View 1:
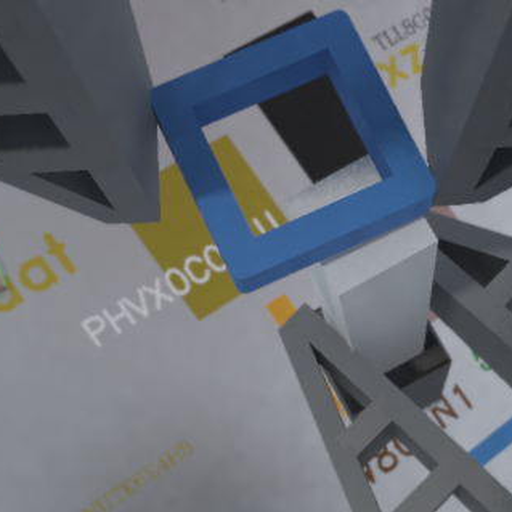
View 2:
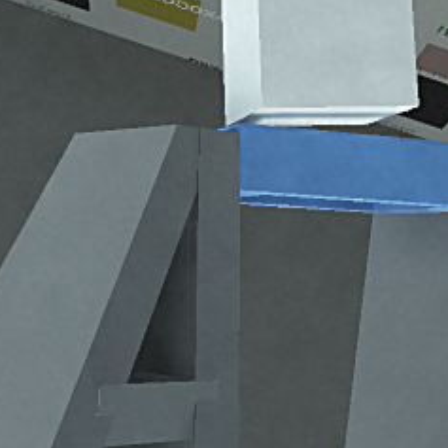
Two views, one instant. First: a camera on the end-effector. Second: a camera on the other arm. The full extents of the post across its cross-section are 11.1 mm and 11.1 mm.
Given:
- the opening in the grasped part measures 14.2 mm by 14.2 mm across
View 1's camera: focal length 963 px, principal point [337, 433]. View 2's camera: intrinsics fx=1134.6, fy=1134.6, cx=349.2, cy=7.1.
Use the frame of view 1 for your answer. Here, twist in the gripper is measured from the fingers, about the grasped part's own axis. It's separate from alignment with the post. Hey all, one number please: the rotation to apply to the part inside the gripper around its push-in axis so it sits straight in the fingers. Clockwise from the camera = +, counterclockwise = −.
21.7°

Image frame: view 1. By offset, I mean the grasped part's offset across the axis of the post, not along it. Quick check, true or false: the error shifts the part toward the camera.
False

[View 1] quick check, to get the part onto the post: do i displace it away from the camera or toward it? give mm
toward the camera, 6.7 mm

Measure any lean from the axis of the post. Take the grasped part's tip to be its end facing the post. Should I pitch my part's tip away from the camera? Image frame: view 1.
Yes.

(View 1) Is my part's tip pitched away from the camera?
No.

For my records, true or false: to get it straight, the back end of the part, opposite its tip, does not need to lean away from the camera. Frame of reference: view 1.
True

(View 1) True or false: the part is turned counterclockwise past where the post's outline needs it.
False

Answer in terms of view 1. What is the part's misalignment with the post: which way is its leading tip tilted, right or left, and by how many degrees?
Left, 5.2 degrees

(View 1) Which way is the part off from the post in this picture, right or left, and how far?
Left, 5.4 mm
